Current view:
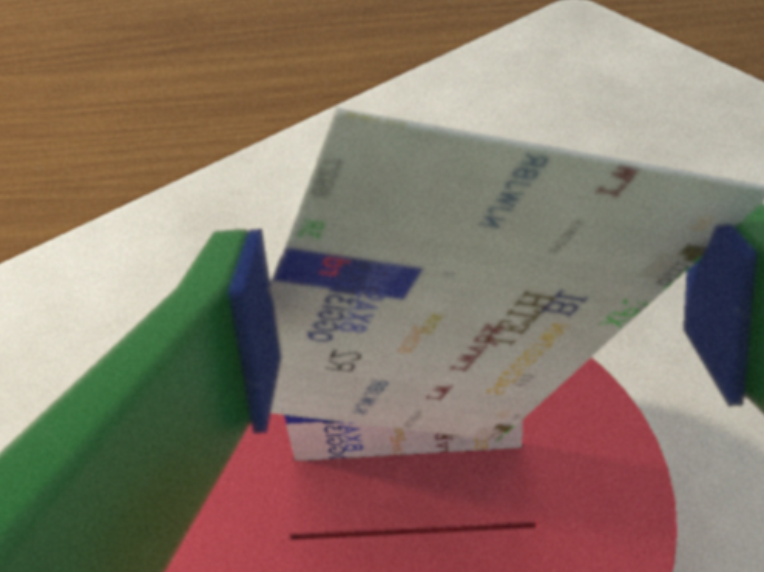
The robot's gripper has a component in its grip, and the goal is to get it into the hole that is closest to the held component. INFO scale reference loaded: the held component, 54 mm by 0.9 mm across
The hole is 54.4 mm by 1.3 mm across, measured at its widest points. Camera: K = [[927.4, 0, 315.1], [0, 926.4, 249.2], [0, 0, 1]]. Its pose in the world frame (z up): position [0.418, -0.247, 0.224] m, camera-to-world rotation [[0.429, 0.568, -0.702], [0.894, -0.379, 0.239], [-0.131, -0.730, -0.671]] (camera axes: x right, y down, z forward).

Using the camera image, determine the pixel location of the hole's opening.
(411, 530)
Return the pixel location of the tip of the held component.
(365, 422)
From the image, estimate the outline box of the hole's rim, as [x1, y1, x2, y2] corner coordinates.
[294, 521, 531, 539]
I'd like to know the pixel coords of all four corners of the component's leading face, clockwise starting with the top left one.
(233, 403), (491, 436), (491, 440), (232, 408)
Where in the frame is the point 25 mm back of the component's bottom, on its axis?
(404, 368)
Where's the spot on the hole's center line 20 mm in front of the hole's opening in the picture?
(405, 479)
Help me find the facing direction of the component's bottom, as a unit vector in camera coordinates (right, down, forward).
[-0.22, 0.52, 0.83]
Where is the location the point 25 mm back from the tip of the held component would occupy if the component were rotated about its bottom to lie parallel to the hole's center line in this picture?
(351, 335)
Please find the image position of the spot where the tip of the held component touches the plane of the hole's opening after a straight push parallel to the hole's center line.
(383, 537)
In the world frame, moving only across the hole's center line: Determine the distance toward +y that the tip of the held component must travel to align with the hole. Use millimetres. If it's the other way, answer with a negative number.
6
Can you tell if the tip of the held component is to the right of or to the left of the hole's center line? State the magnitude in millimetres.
6 mm left
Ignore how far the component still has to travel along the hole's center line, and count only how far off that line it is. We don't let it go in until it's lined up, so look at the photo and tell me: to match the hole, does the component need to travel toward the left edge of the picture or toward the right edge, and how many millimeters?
Toward the right edge, 6 mm
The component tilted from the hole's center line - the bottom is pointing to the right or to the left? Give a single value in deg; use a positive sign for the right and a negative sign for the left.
-19.0
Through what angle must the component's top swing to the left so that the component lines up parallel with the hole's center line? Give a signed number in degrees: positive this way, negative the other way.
19.0
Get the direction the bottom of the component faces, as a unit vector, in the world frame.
[-0.38, -0.20, -0.90]
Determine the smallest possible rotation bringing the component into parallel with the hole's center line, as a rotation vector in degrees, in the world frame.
[12, -23, 0]
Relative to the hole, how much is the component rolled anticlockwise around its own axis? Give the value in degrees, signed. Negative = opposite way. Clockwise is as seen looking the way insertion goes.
-0.4
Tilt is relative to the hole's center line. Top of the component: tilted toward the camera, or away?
Toward
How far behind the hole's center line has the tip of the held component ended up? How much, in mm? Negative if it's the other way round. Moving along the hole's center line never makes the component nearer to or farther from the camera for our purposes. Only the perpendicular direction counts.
-1
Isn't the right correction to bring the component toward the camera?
No
